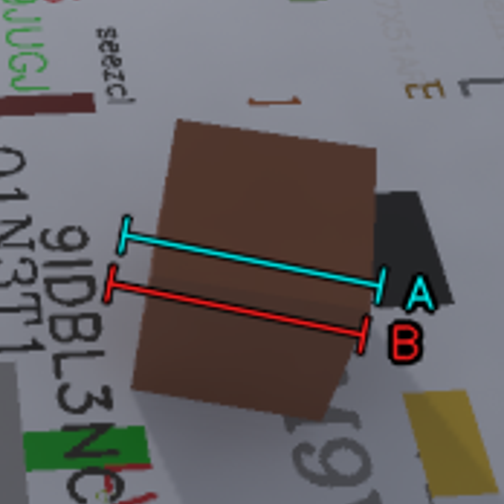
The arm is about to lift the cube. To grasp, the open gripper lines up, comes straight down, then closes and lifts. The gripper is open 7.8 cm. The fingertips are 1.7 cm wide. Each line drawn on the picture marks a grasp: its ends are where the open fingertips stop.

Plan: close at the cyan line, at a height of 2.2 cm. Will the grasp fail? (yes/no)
no
